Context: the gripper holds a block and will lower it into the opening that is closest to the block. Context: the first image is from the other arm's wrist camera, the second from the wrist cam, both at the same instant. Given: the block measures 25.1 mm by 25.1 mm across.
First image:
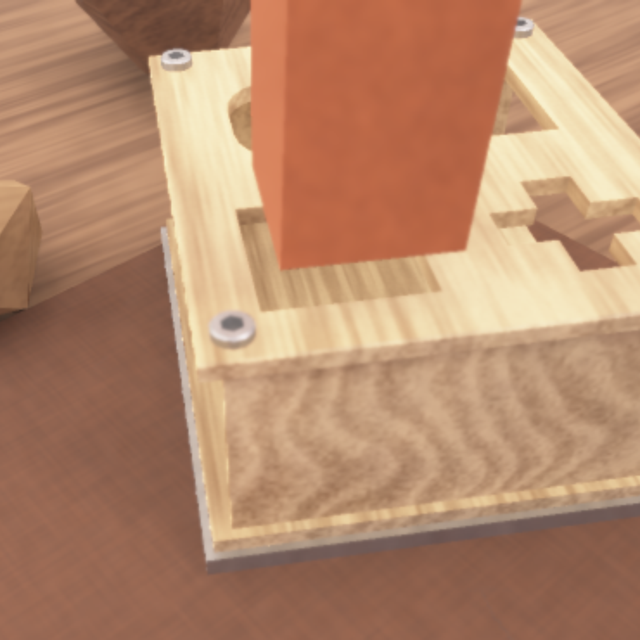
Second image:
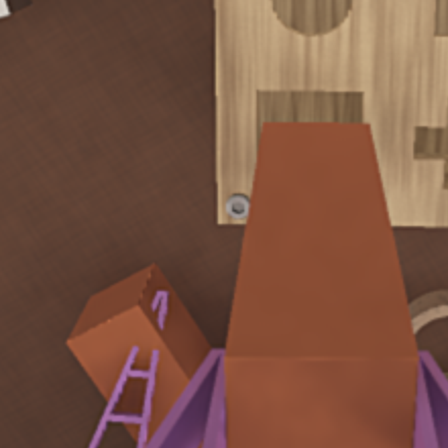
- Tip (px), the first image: [352, 206]
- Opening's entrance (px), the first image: [332, 247]
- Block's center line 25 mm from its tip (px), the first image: [369, 32]
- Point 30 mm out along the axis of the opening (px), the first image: [343, 53]
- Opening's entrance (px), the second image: [309, 141]
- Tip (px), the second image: [315, 171]
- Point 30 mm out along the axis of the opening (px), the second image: [308, 189]
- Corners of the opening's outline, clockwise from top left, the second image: [256, 90], [364, 91], [360, 191], [256, 190]
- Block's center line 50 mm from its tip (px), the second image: [317, 288]
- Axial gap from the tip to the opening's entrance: 9.6 mm
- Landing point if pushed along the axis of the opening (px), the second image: [315, 156]
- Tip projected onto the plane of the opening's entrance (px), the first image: [348, 262]

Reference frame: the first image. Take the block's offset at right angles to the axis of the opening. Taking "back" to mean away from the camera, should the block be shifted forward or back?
back

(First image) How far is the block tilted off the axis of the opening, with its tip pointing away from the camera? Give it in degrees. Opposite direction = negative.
2

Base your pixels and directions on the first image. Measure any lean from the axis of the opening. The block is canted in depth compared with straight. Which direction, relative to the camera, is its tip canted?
Away from the camera

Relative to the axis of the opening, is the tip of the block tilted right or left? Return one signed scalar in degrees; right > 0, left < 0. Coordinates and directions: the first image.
-1
